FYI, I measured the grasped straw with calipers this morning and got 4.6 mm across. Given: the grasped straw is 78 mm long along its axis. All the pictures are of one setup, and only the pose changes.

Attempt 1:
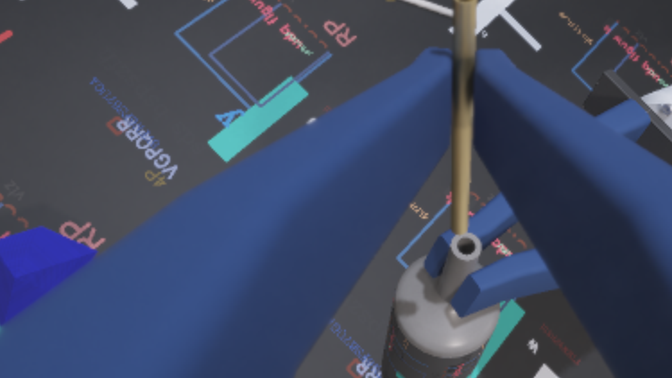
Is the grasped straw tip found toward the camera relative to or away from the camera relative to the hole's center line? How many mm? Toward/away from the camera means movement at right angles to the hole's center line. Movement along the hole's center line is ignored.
7 mm toward

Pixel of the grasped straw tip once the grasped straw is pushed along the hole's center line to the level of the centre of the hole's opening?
(448, 262)

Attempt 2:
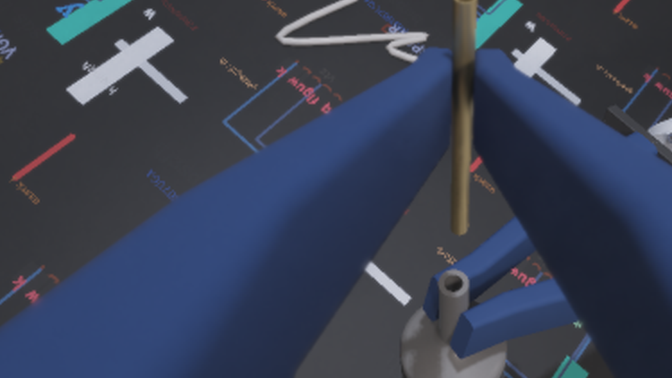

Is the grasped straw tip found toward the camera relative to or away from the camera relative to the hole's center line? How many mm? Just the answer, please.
1 mm toward

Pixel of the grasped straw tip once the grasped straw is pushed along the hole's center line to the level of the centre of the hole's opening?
(458, 286)

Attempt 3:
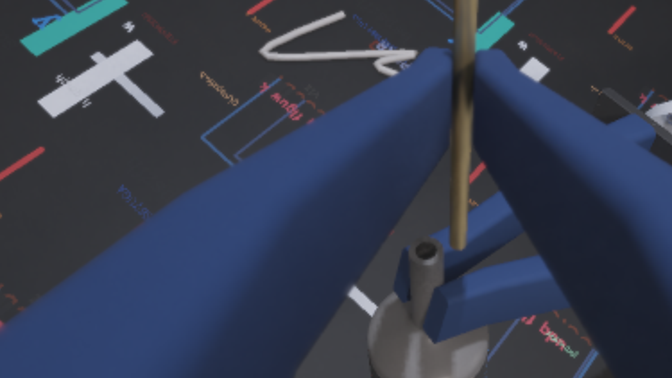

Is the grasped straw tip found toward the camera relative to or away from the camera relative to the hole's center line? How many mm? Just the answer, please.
2 mm away

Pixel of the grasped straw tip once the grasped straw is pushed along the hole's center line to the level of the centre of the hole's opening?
(457, 244)

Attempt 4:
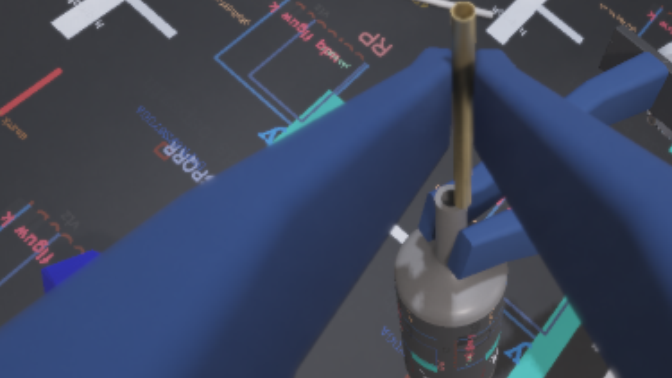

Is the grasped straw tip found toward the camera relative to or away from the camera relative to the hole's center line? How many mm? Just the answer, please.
1 mm toward

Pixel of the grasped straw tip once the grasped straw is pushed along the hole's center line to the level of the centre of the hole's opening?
(462, 202)

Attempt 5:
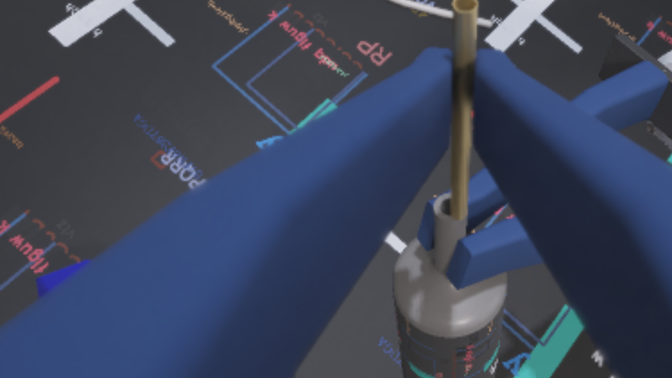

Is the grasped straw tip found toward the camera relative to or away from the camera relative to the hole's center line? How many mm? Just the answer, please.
2 mm toward

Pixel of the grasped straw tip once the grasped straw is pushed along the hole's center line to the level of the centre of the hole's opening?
(459, 213)
